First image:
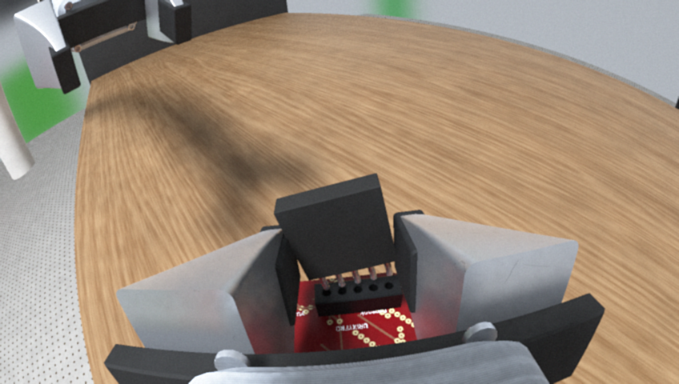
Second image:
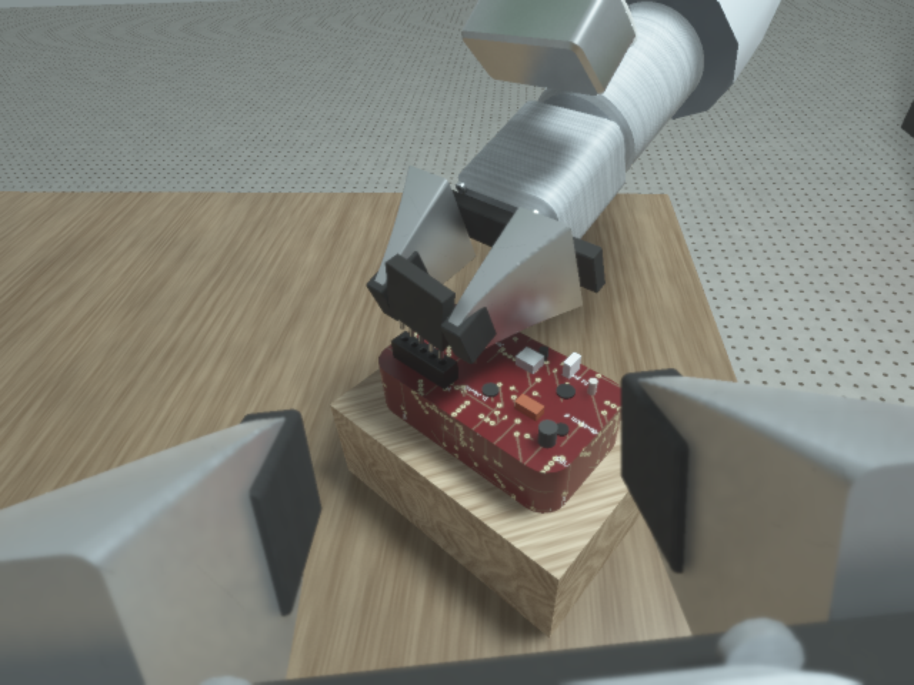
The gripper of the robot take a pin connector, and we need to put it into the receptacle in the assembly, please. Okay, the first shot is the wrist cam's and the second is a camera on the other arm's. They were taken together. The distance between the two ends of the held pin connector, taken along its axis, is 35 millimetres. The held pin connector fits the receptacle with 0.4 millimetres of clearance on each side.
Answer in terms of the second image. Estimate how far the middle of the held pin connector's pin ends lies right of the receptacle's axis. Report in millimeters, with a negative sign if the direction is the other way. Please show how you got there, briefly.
Tip at (421,341), receptacle at (423,350)
Gap along the axis ≈ 4.3 mm
Pushed straight in, it lands at (422,350)
Its miss has a component of 1.0 px left
Scale that way ≈ 2.62 px/mm
Offset = 1.0 / 2.62 = 0.4 mm
Answer: -0.4
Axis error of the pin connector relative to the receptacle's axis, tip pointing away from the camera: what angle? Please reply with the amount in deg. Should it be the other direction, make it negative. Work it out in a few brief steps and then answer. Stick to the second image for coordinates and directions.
If it were straight, the pin connector would be seen about 48° from end-on
It's seen about 37° from end-on
Its top leans 48 - 37 = 11° closer to the camera, so its tip points farther from the camera
Answer: 11
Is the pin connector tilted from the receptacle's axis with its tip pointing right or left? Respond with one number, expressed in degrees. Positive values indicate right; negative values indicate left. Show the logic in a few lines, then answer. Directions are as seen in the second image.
Tip at (421,341)
30 mm back along its center line: (419,287)
If it were straight, that would be at (413,276)
The difference has a component of 4.5 px right
At about 2.95 px/mm, that's 4.5 / 2.95 = 1.5 mm
Its top leans asin(1.5 / 30) = 3° that way, so its tip points left
Answer: -3
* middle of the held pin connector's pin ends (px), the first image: (358,280)
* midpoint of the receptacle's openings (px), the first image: (357,288)
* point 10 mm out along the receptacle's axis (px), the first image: (356,271)
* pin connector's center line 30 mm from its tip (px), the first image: (331,208)
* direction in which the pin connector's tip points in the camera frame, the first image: [0.26, 0.79, 0.56]
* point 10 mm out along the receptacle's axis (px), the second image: (421,330)
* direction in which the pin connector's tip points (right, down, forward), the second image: [-0.03, 0.61, 0.79]
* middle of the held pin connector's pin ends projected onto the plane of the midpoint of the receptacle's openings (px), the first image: (358,288)
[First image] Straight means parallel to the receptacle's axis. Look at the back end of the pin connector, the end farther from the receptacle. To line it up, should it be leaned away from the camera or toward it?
Toward it
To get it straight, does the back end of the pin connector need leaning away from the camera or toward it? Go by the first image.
Toward the camera
